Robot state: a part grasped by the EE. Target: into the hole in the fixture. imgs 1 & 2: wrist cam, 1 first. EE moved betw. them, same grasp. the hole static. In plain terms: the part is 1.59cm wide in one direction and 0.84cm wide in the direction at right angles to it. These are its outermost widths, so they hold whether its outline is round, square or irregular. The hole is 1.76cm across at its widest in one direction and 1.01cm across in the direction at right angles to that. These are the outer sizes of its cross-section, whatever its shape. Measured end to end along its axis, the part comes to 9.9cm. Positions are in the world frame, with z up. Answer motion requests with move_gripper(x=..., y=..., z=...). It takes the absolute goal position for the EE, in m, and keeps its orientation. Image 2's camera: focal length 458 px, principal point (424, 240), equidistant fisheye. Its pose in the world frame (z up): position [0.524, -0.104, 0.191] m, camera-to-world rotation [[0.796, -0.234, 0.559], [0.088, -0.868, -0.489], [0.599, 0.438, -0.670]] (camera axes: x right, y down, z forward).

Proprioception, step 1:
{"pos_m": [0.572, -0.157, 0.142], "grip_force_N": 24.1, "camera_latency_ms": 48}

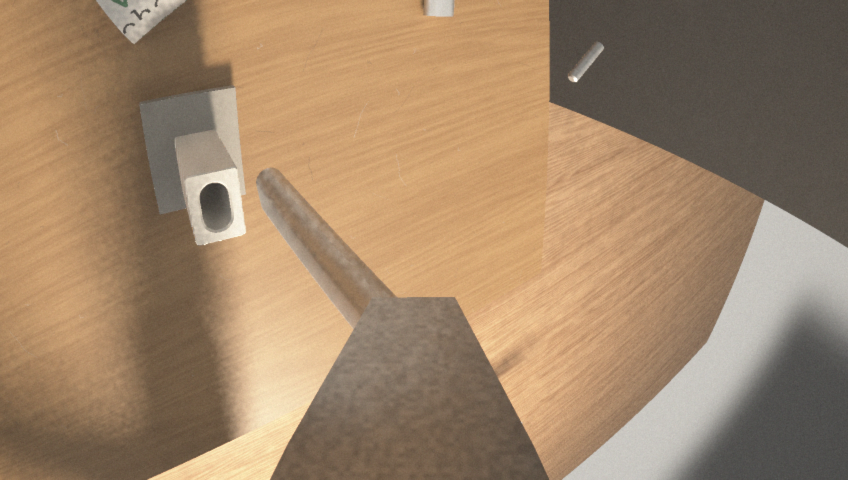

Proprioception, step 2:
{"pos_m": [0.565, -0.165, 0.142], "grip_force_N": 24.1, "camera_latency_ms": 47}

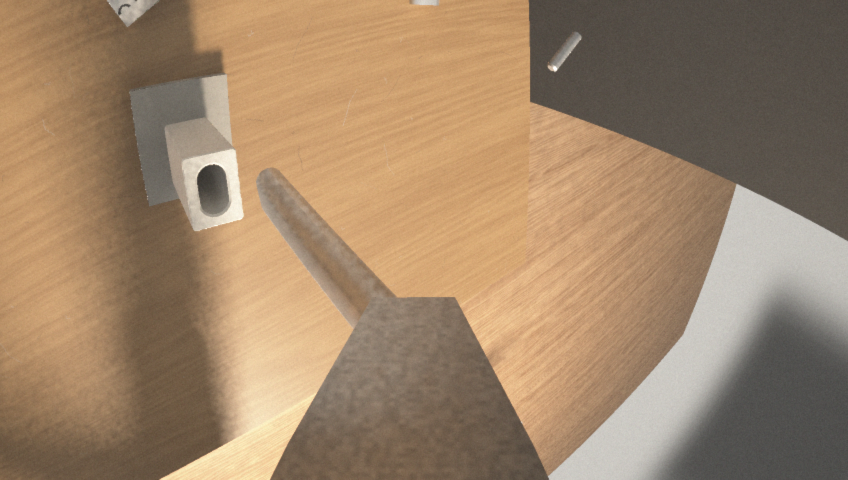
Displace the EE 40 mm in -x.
move_gripper(x=0.525, y=-0.165, z=0.142)

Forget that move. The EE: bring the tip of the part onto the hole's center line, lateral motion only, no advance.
move_gripper(x=0.550, y=-0.168, z=0.142)

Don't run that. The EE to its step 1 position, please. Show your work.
Now at [0.565, -0.165, 0.142]
Move by [0.007, 0.008, 0.000]
x: 0.565 + 0.007 = 0.572
y: -0.165 + 0.008 = -0.157
z: 0.142 + 0.000 = 0.142
Final answer: move_gripper(x=0.572, y=-0.157, z=0.142)
